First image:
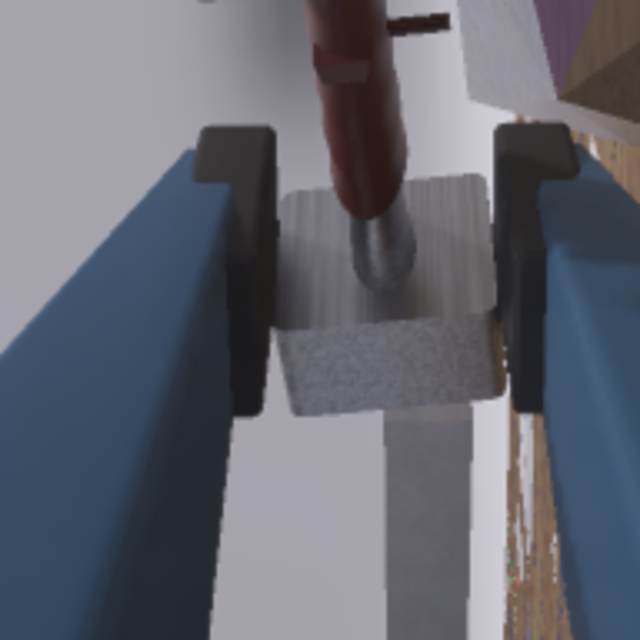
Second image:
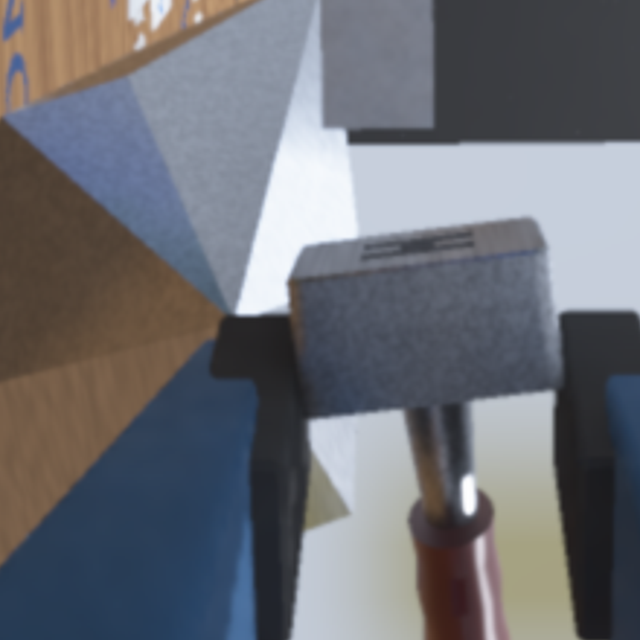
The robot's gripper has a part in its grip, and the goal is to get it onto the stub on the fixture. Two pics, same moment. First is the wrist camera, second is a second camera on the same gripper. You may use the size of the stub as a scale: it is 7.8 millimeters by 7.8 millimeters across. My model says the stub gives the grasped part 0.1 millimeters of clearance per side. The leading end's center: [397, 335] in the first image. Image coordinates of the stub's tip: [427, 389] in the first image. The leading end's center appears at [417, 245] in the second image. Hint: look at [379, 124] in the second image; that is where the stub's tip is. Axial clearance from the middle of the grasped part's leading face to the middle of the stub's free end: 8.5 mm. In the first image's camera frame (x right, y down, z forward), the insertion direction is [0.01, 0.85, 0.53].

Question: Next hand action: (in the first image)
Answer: Tilt the part's rear end 6 degrees right, pivoting on its leading end. Shift the part 2.6 mm right and 2.4 mm away from the camera. Then push it straight on.
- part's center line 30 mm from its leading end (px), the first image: [351, 43]
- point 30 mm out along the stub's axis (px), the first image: [429, 113]
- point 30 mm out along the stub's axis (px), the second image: [384, 533]
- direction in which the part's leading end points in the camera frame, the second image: [-0.12, -0.99, -0.10]
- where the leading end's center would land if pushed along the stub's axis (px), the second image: [416, 126]
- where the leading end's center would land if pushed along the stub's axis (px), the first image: [397, 408]
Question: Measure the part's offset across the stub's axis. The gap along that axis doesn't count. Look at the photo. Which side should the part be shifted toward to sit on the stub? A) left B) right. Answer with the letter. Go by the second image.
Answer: A
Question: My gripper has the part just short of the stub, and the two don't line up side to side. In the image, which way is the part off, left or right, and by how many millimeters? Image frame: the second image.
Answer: Right, 2.6 mm
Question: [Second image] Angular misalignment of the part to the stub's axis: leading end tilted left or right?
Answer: left
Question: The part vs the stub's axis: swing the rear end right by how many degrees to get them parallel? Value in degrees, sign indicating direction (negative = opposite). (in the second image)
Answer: -6
